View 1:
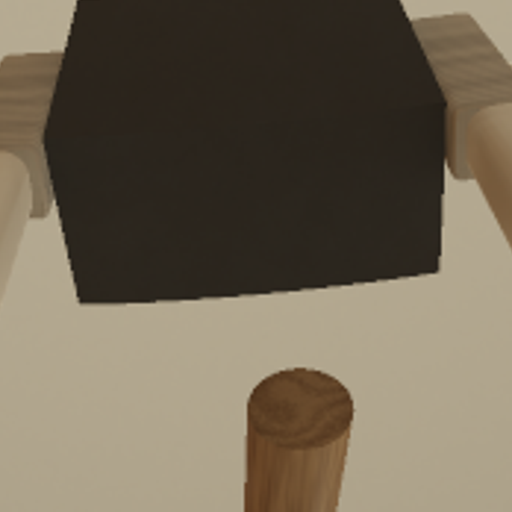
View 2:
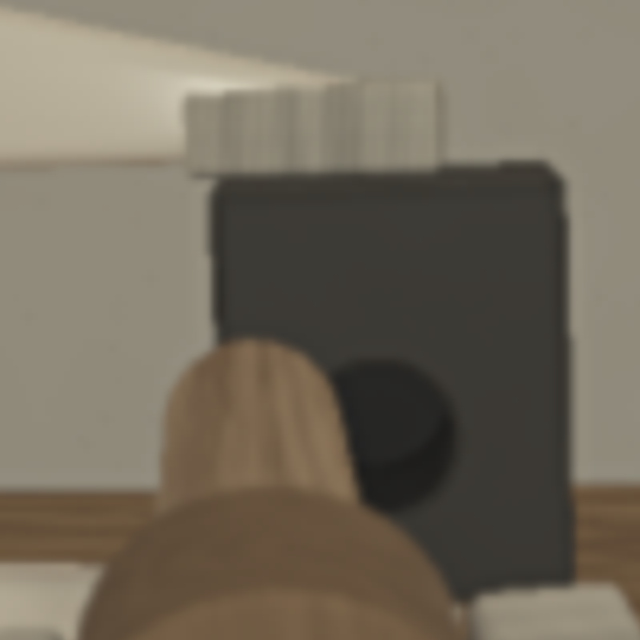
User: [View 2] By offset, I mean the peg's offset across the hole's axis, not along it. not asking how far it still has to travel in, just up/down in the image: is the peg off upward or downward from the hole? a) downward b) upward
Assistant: b
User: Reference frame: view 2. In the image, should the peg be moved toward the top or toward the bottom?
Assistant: Bottom
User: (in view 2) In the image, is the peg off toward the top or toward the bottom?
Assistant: Top
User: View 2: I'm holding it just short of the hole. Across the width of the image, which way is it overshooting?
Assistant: To the left.
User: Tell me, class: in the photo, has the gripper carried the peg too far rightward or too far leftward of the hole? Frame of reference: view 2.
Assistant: It has carried it too far leftward.
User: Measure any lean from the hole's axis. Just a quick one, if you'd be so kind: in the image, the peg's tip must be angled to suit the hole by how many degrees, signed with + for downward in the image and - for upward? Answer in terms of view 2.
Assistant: +4°
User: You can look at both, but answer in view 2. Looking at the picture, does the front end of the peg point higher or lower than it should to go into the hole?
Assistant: higher
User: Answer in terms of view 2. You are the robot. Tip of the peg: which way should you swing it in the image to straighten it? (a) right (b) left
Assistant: a
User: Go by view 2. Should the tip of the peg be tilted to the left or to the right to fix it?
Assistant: The tip should be tilted to the right.
